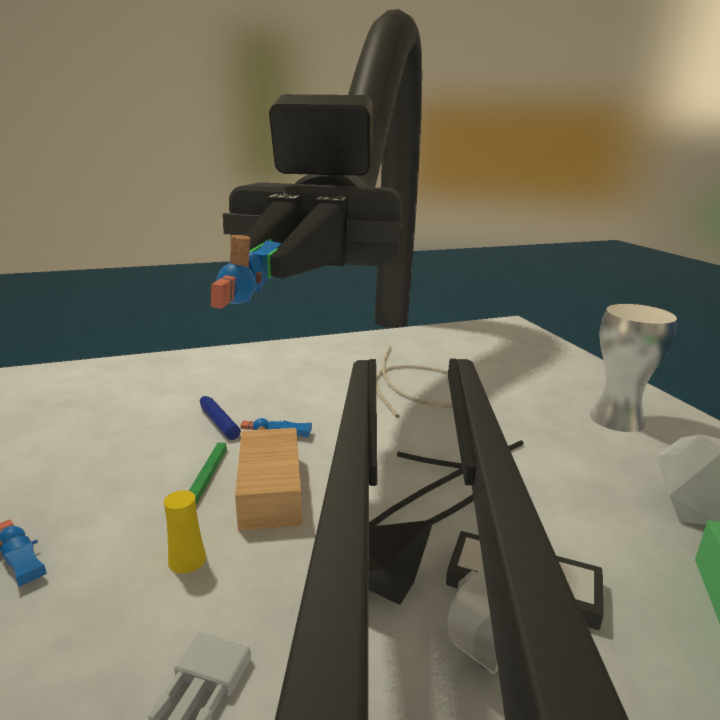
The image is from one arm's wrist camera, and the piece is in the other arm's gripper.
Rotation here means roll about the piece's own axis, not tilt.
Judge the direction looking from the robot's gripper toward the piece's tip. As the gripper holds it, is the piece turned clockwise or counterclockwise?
counterclockwise
